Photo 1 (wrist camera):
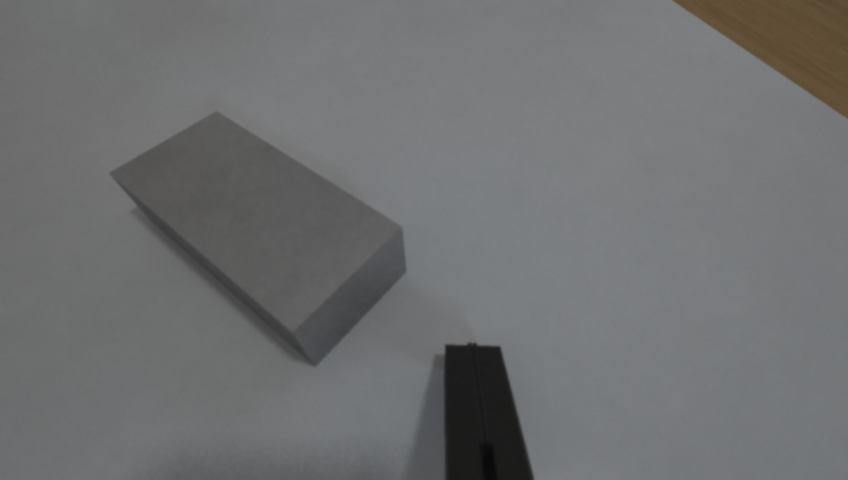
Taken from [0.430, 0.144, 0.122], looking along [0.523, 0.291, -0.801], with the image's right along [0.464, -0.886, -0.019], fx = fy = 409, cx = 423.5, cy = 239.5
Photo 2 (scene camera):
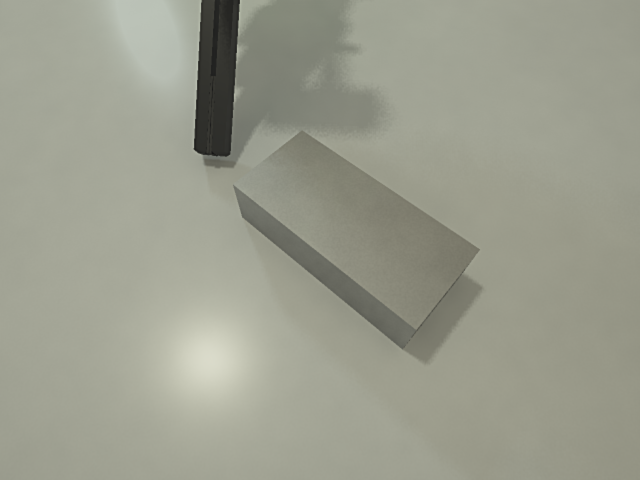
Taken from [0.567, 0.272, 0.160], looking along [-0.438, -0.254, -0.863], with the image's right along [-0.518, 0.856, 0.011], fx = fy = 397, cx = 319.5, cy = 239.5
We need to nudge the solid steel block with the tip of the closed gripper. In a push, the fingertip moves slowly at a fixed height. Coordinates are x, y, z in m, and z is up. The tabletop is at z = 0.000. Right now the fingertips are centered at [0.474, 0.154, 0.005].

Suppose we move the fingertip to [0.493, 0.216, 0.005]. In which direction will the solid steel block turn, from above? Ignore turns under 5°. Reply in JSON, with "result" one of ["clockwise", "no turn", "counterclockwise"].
{"result": "counterclockwise"}
